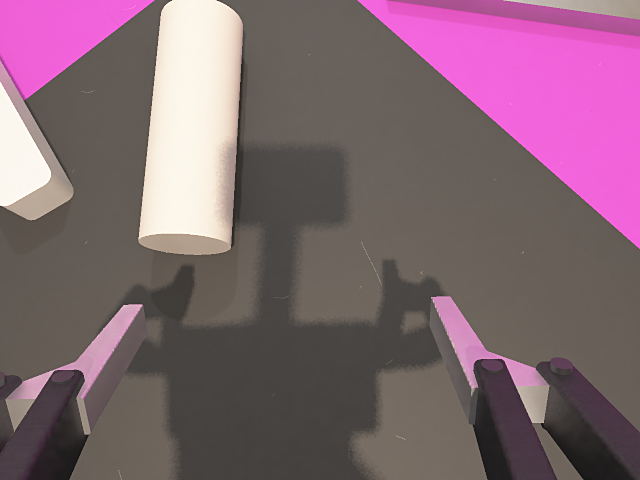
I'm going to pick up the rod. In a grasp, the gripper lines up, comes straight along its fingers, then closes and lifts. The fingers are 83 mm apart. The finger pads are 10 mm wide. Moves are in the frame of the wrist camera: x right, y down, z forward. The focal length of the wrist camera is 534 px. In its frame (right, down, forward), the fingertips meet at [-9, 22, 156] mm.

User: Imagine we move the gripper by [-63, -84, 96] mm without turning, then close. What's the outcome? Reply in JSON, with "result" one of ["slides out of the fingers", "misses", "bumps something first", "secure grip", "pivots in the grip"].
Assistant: {"result": "secure grip"}
